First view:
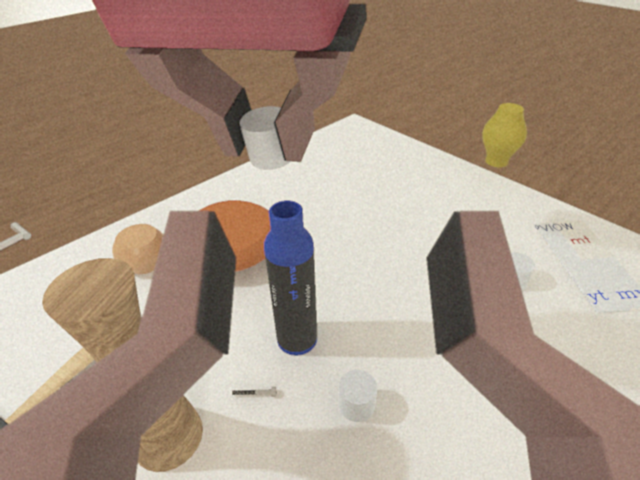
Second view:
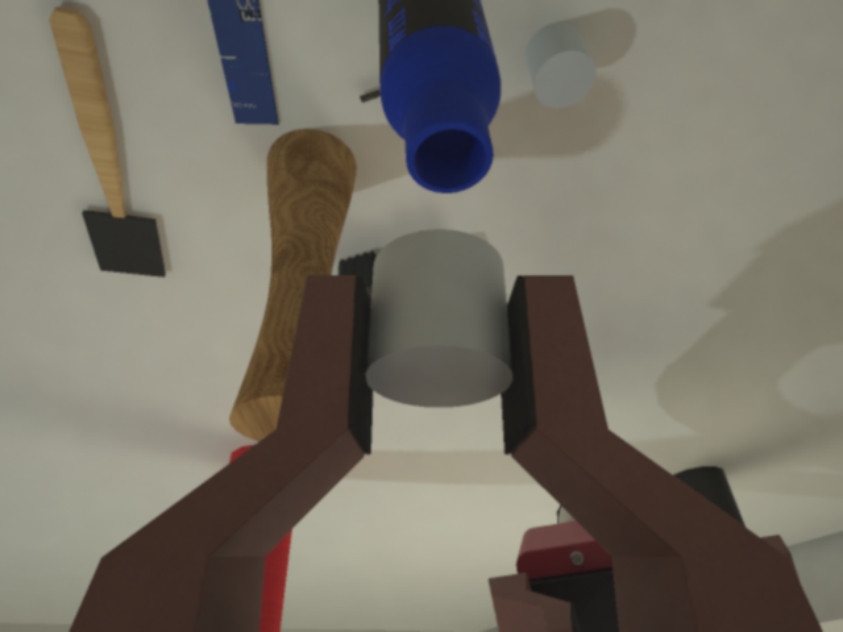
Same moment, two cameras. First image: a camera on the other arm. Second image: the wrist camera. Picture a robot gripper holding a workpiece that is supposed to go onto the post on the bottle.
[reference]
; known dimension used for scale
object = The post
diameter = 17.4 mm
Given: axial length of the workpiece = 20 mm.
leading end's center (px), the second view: (438, 269)
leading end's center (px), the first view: (272, 156)
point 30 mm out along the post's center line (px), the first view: (281, 157)
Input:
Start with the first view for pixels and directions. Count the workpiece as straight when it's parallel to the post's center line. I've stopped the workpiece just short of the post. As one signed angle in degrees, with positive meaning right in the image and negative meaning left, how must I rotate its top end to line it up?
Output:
6°
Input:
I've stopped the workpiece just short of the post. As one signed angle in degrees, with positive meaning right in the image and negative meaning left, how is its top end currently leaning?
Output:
-6°
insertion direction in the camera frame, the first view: [0.02, 0.76, 0.65]
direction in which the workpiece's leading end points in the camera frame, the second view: [0.01, -0.85, 0.53]
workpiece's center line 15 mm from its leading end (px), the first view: (266, 128)
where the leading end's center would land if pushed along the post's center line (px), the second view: (427, 158)
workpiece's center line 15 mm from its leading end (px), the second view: (438, 351)
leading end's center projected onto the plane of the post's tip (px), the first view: (278, 207)
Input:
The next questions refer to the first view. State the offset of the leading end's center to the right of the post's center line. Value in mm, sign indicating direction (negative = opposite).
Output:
-3.8
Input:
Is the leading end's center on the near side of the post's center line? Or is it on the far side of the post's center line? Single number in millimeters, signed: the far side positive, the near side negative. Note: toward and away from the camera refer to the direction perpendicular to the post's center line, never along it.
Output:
+2.5
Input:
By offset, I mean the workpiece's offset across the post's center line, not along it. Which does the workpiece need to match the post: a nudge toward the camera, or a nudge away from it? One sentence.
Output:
It needs a nudge toward the camera.
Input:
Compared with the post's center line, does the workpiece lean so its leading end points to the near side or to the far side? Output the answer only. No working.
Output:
far side
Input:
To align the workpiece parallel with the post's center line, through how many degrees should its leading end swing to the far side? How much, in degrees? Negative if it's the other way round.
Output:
-4
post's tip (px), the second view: (449, 160)
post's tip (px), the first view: (285, 209)
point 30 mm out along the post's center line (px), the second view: (465, 275)
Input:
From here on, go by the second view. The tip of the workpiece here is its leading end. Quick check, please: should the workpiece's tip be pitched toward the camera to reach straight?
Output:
No
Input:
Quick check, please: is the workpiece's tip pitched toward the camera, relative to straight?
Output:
Yes
